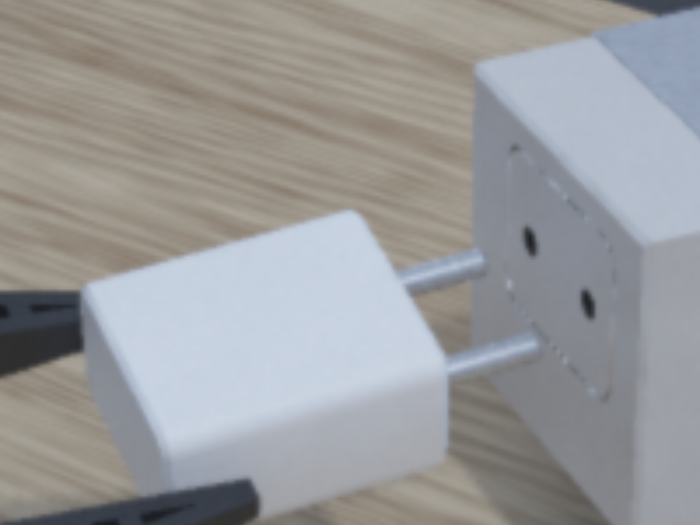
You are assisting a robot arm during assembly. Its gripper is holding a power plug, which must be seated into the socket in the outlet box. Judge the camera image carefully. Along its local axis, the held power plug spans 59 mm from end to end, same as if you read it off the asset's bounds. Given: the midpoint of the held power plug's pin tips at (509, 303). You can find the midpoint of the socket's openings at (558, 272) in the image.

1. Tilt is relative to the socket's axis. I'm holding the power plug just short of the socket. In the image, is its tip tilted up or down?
Up
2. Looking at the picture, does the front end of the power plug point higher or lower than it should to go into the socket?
higher
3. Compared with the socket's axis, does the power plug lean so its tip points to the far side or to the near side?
near side
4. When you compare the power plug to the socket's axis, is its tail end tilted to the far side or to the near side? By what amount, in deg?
far side, 4°
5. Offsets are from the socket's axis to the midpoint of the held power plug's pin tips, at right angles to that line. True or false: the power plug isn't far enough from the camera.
True
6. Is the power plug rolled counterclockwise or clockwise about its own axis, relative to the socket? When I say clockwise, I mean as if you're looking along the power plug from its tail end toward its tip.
clockwise
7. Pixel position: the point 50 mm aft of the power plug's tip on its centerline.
(186, 397)
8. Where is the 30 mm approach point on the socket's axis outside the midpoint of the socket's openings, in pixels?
(371, 318)
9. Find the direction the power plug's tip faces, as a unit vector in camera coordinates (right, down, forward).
[0.93, -0.28, 0.25]
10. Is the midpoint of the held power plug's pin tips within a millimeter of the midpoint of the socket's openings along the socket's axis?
no
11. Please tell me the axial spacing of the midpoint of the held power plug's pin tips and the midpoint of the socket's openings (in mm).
9.9 mm
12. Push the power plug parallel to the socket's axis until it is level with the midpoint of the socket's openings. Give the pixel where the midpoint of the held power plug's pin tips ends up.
(571, 288)
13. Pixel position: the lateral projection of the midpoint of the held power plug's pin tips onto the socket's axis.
(497, 287)
